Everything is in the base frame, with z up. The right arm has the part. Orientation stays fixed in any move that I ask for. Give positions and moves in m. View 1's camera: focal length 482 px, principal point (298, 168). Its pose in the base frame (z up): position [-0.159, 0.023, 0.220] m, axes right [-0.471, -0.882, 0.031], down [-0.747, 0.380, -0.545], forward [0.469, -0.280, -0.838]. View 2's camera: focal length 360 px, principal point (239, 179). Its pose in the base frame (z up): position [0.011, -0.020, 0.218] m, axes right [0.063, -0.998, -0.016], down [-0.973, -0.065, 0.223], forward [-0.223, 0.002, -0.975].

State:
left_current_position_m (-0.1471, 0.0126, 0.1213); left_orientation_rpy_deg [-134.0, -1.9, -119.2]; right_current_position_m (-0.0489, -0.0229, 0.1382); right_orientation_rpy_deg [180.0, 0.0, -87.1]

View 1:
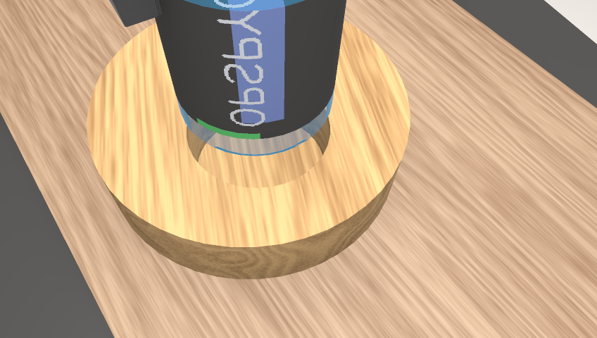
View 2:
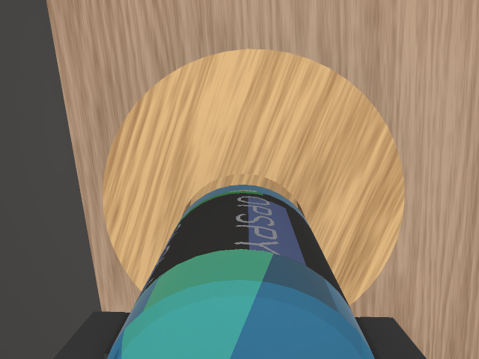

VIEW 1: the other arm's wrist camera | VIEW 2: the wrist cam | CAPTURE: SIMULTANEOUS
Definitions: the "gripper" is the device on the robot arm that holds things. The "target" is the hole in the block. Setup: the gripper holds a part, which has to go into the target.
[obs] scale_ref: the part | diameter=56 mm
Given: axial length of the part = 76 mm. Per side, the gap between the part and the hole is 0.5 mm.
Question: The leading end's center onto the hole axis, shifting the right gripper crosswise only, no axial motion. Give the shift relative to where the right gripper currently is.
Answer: (-0.0005, 0.0000, 0.0000)
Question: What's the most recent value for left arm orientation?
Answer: [-134.0, -1.9, -119.2]
